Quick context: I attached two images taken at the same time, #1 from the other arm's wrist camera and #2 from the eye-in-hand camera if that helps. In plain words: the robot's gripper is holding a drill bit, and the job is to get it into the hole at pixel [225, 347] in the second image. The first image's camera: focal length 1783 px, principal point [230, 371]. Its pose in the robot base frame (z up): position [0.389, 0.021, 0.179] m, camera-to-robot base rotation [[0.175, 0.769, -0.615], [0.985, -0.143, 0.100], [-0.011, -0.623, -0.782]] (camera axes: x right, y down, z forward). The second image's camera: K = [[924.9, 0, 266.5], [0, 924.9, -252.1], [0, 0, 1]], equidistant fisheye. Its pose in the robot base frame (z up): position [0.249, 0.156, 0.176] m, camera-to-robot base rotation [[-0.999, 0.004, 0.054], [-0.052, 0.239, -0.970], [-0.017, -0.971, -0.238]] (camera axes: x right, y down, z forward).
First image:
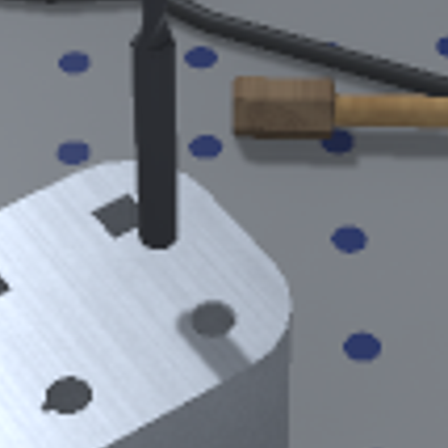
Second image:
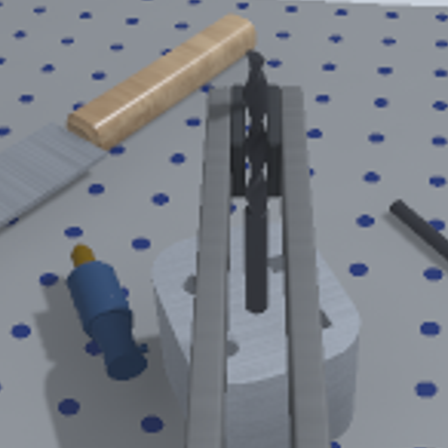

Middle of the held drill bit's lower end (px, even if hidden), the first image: [158, 238]
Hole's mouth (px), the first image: [212, 318]
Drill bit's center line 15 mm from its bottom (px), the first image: [155, 132]
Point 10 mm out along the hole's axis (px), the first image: [211, 255]
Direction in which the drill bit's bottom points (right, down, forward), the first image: [-0.01, 0.64, 0.77]
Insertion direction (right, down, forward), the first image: [0.01, 0.62, 0.78]
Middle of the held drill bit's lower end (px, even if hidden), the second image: [256, 307]
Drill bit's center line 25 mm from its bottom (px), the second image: [256, 216]
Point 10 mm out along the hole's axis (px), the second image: [222, 315]
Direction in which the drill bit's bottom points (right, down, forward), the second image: [0.00, 0.96, 0.26]
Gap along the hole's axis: 7 mm
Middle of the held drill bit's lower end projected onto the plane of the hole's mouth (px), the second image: [257, 331]
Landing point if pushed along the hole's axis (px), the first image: [161, 284]
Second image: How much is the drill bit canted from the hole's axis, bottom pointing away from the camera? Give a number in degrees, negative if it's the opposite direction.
1.5
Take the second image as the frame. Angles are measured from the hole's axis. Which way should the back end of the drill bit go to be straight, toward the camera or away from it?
Away from the camera, by 1.5°.
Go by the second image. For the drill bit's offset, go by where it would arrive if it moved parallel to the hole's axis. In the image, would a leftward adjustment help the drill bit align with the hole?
Yes
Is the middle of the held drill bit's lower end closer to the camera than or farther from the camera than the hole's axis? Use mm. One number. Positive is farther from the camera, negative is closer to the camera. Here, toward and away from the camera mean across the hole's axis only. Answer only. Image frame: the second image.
4
